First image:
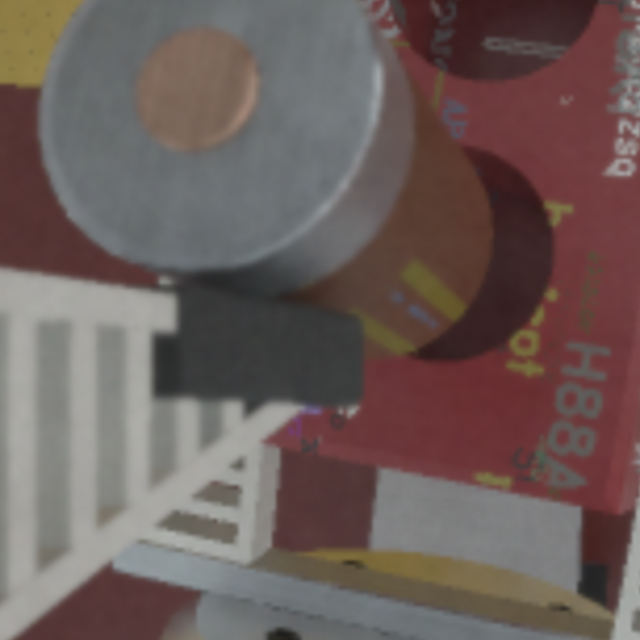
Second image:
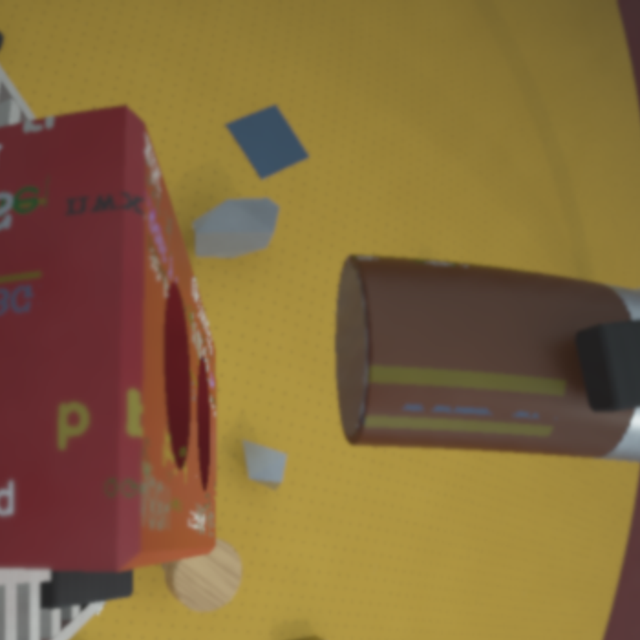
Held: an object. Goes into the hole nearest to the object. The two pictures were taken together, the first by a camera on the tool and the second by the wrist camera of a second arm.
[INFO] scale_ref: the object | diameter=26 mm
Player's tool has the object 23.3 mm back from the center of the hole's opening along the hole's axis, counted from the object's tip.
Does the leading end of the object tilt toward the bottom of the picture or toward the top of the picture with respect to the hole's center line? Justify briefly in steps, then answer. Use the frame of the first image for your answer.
Leading end at (370, 237)
50 mm back along its center line: (199, 92)
If it were straight, that would be at (195, 119)
The difference has a component of 27.6 px toward the top of the picture
At about 13.58 px/mm, that's 27.6 / 13.58 = 2.0 mm
Its rear end leans asin(2.0 / 50) = 2° that way, so its leading end points toward the bottom of the picture
Final answer: down

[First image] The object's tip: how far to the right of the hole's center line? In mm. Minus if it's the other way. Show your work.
Leading end at (370, 237), hole at (444, 251)
Gap along the axis ≈ 23.3 mm
Pushed straight in, it lands at (417, 269)
Its miss has a component of 26.7 px to the left
Scale that way ≈ 8.14 px/mm
Offset = 26.7 / 8.14 = 3.3 mm
Final answer: -3.3

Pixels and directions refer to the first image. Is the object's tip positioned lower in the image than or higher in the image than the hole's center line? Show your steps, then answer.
Leading end at (370, 237), hole at (444, 251)
Gap along the axis ≈ 23.3 mm
Pushed straight in, it lands at (417, 269)
Its miss has a component of 17.0 px toward the bottom of the picture
Scale that way ≈ 8.19 px/mm
Offset = 17.0 / 8.19 = 2.1 mm
Final answer: lower
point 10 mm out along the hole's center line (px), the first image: (427, 237)
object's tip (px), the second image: (348, 349)
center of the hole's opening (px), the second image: (179, 375)
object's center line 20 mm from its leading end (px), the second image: (484, 358)
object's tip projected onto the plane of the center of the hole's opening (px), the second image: (176, 350)
